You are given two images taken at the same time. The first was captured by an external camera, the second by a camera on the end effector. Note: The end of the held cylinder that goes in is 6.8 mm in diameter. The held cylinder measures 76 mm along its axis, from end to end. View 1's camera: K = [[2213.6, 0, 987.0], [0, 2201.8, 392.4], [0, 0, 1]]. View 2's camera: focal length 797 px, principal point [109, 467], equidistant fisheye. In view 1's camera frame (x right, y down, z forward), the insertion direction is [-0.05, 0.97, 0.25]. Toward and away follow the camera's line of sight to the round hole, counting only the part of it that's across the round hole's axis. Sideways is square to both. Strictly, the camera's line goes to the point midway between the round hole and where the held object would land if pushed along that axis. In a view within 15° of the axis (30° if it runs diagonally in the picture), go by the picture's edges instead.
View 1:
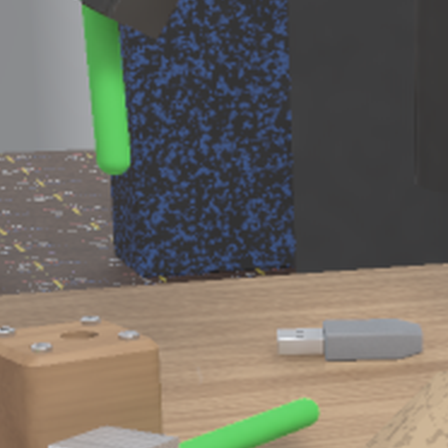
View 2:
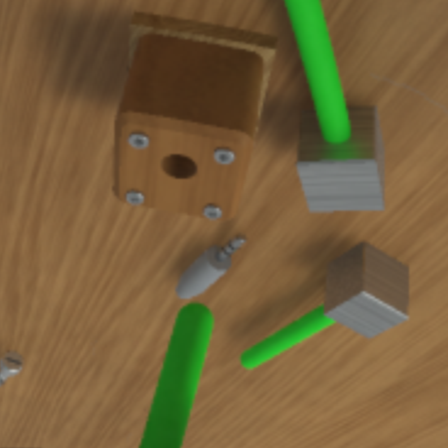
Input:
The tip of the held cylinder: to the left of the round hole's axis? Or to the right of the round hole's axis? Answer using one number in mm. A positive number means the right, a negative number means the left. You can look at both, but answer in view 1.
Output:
8.9

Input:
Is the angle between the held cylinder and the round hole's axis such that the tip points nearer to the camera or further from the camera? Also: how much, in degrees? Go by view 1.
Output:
nearer, 4°

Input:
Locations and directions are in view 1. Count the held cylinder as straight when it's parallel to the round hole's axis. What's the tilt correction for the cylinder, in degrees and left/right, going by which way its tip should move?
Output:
2° left

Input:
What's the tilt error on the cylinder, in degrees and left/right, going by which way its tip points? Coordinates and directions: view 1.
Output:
2° right

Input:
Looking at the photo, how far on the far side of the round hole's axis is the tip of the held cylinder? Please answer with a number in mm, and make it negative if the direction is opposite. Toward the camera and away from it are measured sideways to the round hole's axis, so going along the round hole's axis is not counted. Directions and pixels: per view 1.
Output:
-5.6

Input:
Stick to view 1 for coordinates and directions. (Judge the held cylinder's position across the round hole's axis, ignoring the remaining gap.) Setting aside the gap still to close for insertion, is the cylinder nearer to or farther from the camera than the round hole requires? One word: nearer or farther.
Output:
nearer
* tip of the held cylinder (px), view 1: [115, 174]
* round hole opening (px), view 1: [79, 335]
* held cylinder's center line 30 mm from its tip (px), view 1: [101, 33]
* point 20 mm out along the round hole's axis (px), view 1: [74, 245]
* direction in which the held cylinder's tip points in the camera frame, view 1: [0.01, 0.98, 0.21]
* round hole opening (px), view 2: [179, 166]
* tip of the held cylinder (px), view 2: [199, 305]
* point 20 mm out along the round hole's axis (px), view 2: [163, 242]
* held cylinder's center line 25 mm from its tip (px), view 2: [164, 430]
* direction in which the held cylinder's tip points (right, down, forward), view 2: [0.27, -0.91, 0.31]
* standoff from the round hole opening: 36.3 mm
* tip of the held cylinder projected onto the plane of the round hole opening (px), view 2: [224, 157]
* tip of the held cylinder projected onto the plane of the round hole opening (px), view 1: [123, 339]
